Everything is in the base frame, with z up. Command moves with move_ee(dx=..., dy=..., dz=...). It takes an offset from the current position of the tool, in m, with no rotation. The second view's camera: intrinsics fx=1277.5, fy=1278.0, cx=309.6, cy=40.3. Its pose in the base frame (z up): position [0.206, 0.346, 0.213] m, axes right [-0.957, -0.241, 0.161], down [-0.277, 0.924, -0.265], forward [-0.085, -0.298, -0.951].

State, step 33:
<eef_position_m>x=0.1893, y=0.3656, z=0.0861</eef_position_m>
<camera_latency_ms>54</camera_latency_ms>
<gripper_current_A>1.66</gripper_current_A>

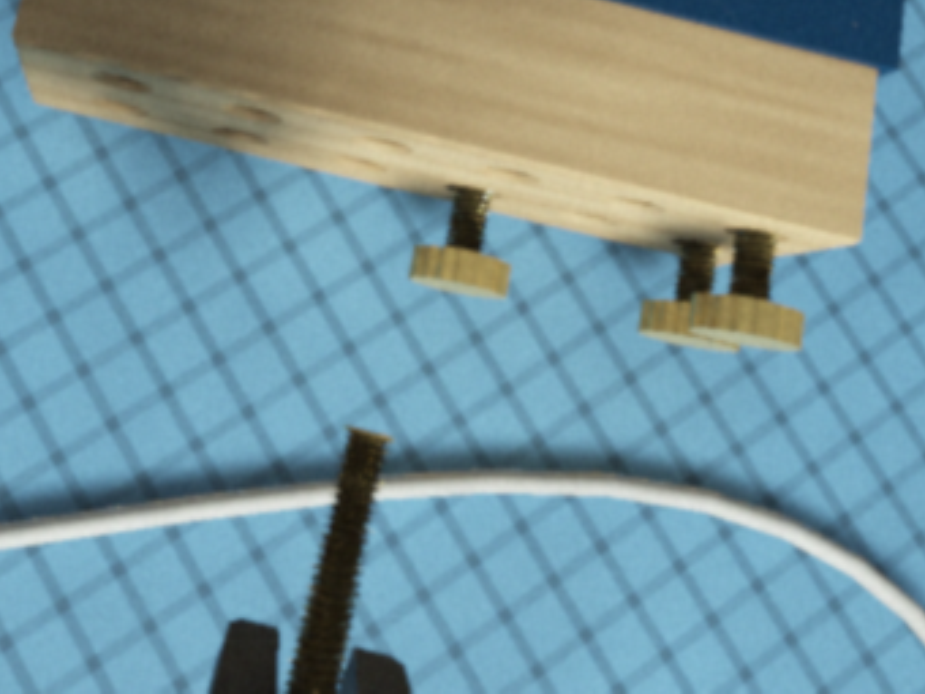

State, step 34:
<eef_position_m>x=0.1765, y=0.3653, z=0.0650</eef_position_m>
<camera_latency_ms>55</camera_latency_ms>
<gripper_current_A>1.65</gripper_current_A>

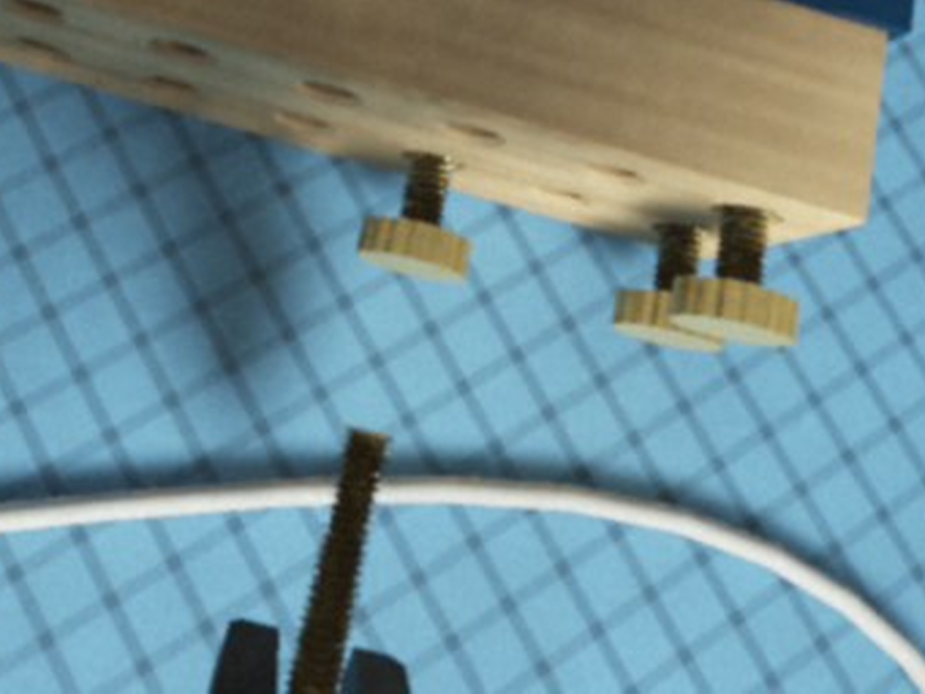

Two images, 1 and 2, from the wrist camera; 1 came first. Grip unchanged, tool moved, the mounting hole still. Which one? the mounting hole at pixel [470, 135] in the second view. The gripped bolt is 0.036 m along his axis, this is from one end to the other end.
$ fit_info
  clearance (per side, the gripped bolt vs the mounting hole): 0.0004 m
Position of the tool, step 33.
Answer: x=0.1893, y=0.3656, z=0.0861

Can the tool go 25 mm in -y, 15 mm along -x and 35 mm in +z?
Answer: move_ee(dx=-0.0150, dy=-0.0250, dz=0.0350)

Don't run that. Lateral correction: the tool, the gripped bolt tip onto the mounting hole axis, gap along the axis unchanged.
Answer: move_ee(dx=-0.0040, dy=0.0000, dz=0.0004)

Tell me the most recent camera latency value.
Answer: 55 ms
